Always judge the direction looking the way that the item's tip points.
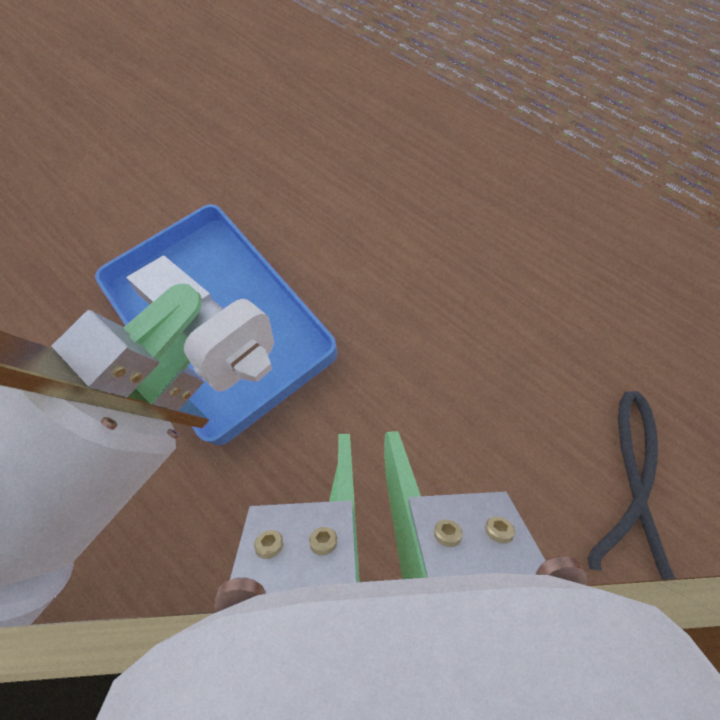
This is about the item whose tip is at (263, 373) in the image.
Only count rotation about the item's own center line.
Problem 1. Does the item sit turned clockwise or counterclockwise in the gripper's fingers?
counterclockwise
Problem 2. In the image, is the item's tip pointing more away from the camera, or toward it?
toward
